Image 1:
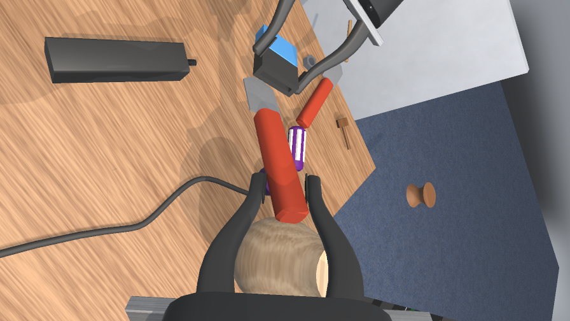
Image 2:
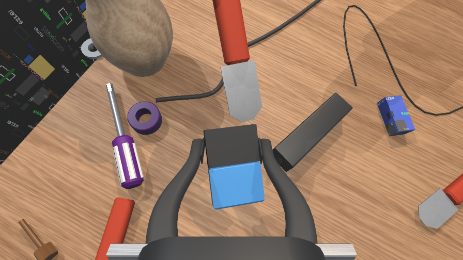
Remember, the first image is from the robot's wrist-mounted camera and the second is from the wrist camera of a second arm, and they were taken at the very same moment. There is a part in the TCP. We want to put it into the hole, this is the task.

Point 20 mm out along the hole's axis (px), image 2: (226, 99)
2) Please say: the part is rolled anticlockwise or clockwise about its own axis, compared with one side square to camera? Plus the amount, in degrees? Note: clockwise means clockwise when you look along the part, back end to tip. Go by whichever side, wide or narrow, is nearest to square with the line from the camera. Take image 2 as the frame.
Anticlockwise, 19°
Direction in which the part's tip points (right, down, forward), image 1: [-0.21, -0.76, 0.61]
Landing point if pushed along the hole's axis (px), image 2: (248, 124)
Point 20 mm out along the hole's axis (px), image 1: (276, 99)
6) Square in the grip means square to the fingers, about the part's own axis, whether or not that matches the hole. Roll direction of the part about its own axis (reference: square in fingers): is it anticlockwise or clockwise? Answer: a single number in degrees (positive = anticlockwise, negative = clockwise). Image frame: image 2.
-32
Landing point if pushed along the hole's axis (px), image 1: (257, 76)
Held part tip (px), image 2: (248, 120)
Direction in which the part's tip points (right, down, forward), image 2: [0.19, 0.96, 0.23]
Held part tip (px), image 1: (256, 78)
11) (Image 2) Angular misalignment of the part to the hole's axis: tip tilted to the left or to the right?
Right
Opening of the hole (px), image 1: (276, 82)
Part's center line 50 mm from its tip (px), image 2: (235, 53)
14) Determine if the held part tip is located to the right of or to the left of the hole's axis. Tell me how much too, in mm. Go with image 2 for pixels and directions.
Right, 14.3 mm
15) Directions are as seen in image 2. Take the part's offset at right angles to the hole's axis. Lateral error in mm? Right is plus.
14.3 mm
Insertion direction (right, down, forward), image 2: [0.11, 0.99, 0.04]
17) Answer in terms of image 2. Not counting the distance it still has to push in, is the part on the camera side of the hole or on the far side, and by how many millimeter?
On the far side, 7.9 mm.
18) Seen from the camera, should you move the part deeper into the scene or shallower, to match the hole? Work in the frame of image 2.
Shallower
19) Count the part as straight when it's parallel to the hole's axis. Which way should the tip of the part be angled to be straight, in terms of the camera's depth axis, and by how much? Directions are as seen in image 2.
Toward the camera, 11°
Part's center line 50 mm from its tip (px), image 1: (268, 122)
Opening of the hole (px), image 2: (229, 127)
